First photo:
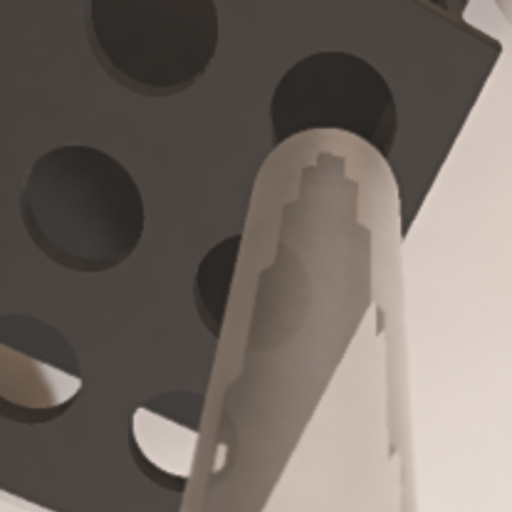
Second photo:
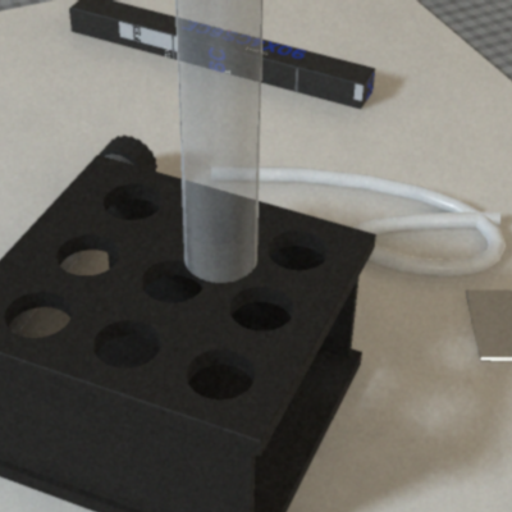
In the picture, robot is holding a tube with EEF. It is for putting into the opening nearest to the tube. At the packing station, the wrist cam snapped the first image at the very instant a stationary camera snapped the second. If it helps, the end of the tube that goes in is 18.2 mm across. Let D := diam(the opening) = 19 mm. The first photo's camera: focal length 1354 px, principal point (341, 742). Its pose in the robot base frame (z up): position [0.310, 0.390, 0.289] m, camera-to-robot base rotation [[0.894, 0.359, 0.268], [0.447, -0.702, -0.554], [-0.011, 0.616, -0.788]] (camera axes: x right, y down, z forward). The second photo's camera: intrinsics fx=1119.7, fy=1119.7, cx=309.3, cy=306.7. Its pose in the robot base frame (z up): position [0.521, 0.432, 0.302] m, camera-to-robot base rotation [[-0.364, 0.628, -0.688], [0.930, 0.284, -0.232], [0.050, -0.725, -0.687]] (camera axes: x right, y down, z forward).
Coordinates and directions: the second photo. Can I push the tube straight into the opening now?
Yes. It's lined up and straight, so slide it straight in.
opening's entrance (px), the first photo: (332, 122)
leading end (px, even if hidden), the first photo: (325, 204)
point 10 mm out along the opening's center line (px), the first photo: (331, 139)
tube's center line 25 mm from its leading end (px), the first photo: (320, 273)
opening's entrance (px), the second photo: (220, 374)
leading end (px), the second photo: (221, 261)
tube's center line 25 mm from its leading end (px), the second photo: (220, 181)
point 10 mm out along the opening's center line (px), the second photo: (220, 348)
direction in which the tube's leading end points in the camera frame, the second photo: [-0.05, 0.73, 0.68]
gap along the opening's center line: 41 mm
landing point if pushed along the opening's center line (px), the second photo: (221, 373)
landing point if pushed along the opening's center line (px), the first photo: (331, 119)
